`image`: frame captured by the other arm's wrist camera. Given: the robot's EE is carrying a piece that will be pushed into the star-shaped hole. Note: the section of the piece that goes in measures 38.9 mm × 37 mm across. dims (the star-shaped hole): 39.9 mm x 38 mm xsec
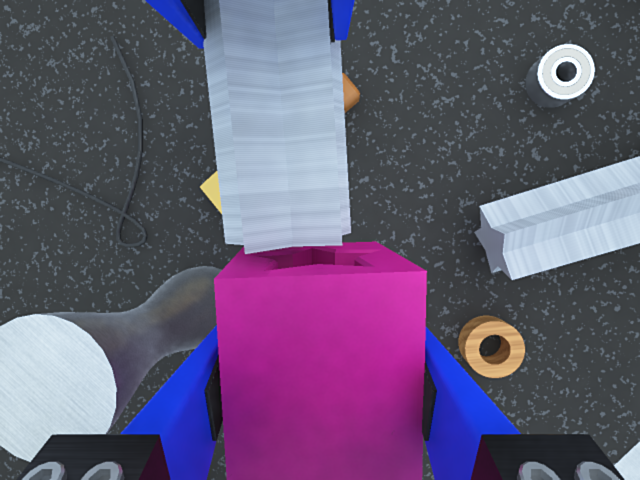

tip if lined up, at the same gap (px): [315, 240]
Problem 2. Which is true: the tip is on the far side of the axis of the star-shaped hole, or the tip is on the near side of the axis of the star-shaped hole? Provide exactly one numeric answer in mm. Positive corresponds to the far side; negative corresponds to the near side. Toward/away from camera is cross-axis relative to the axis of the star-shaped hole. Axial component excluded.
0
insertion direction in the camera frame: [0.02, 0.99, 0.14]
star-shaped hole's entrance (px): [315, 255]
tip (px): [290, 240]
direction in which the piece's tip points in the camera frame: [0.07, 0.99, 0.15]
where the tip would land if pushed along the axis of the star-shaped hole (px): [291, 256]
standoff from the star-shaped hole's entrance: 5 mm
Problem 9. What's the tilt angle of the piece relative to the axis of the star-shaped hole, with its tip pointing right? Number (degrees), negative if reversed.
2.8
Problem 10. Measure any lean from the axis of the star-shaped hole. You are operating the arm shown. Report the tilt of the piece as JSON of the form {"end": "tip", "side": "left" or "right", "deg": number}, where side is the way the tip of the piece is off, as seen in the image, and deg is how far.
{"end": "tip", "side": "right", "deg": 2.8}
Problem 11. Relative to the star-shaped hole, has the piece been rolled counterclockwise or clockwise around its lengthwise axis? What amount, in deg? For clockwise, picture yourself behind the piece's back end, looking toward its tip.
counterclockwise, 3.4°
